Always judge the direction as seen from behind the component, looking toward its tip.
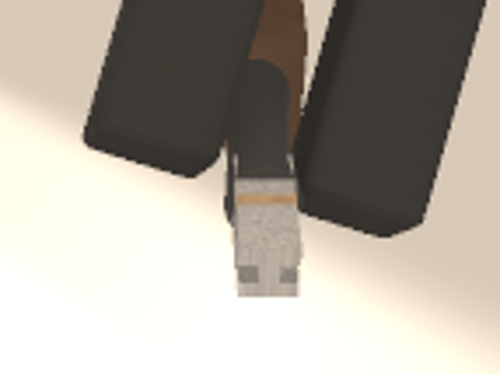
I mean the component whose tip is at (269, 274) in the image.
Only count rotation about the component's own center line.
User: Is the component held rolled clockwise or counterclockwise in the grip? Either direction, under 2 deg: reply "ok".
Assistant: Clockwise
